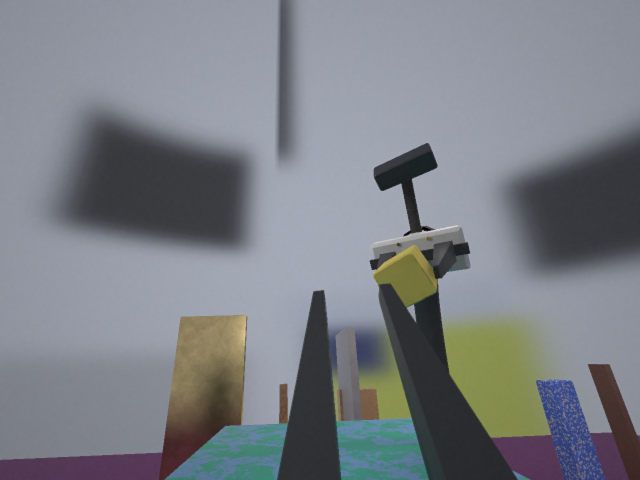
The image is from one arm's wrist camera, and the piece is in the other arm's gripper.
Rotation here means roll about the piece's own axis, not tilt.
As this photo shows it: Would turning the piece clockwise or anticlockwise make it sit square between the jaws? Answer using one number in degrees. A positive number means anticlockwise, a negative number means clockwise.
-21.0

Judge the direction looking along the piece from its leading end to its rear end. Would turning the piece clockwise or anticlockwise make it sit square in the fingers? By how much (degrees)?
Clockwise, 21.0°

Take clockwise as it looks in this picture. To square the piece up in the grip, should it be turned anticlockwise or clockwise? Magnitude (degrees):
Clockwise, 21.0°
